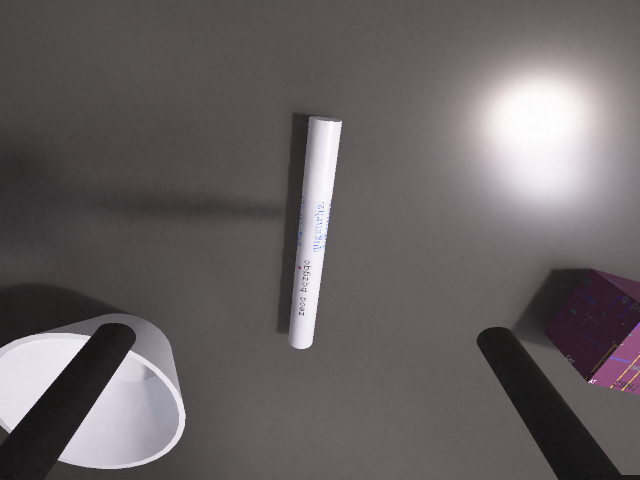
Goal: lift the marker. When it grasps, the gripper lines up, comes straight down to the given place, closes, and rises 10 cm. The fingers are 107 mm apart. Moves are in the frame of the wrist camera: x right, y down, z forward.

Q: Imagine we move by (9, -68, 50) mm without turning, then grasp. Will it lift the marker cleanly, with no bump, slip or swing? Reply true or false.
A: false
